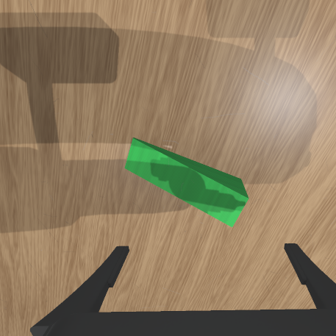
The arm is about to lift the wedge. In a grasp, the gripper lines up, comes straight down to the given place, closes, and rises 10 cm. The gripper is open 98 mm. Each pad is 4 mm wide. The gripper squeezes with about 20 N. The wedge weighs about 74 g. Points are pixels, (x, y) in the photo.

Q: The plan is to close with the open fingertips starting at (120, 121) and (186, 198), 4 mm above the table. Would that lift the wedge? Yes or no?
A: No
